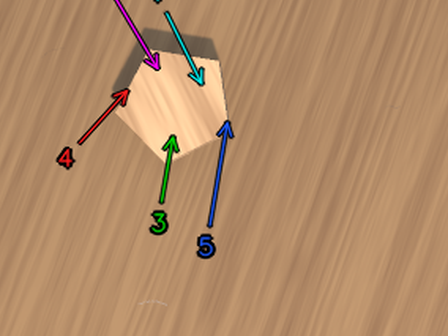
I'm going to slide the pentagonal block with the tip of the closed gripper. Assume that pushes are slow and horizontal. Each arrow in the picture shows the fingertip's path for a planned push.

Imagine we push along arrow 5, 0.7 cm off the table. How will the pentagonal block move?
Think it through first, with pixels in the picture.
The push goes from (209, 225) to (227, 123).
In the picture, it goes mostly up.
The center of mass is at (177, 104).
The push's line passes right of the center of mass.
Pushing up, right of the center of mass, turns it counterclockwise.
Answer: It slides, and turns counterclockwise by about 25° (seen from above).
